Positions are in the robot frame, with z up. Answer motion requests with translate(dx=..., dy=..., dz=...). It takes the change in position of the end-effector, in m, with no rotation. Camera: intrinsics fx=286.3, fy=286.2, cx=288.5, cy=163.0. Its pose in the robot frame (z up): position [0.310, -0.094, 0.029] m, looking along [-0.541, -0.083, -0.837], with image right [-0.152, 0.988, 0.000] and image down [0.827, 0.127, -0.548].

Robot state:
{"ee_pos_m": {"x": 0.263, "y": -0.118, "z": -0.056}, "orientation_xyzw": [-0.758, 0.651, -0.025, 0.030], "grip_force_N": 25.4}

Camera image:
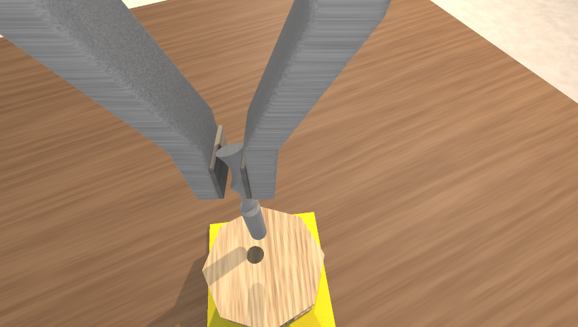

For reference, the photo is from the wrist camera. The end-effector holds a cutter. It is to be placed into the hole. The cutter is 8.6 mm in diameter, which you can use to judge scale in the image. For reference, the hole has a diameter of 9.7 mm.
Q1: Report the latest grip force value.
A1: 25.4 N

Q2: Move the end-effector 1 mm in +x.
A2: translate(dx=0.001, dy=0.000, dz=0.000)

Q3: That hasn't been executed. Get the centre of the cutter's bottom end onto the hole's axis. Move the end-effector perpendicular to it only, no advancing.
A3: translate(dx=0.008, dy=-0.002, dz=0.000)
